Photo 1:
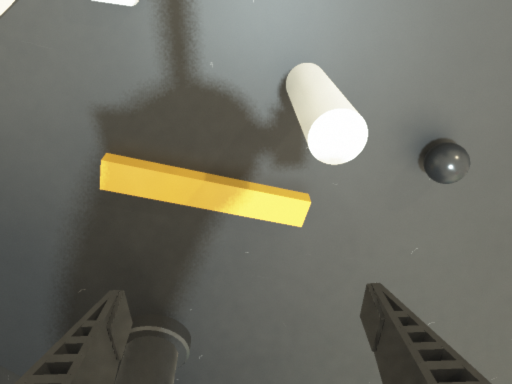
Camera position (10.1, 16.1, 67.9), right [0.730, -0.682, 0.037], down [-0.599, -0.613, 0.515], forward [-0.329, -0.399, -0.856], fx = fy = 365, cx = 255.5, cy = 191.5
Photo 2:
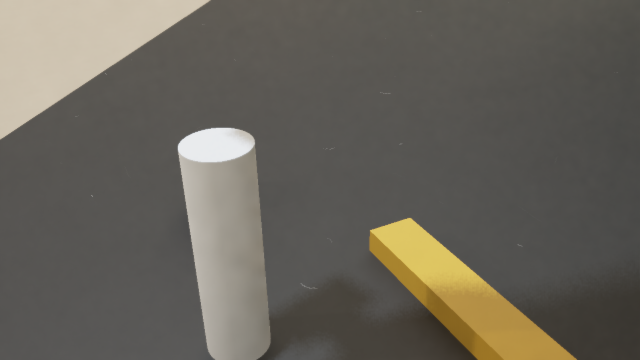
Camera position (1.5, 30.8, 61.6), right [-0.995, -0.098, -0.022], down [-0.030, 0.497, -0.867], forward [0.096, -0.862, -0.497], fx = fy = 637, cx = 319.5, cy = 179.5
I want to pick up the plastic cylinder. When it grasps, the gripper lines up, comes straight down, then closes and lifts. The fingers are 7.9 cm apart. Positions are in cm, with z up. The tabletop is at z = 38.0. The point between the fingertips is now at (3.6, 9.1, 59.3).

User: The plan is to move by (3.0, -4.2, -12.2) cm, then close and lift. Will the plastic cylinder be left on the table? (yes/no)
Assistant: yes

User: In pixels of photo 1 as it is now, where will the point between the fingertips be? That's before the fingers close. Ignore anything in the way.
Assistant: (323, 164)
